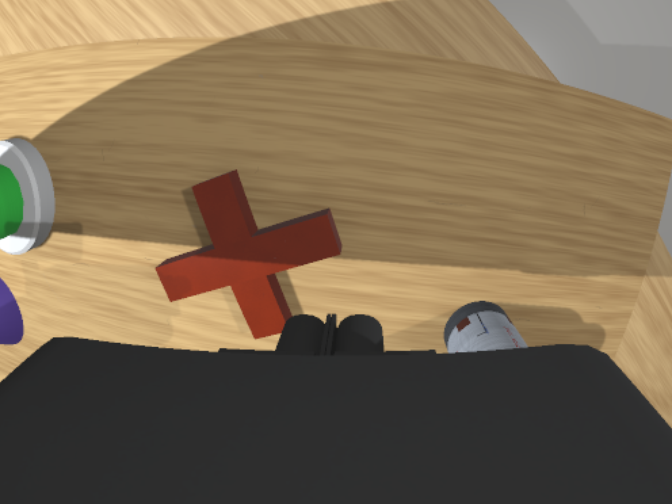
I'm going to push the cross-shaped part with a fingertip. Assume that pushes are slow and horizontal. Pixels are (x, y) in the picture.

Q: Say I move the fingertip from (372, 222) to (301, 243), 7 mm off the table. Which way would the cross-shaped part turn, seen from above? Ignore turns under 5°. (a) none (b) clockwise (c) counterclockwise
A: a
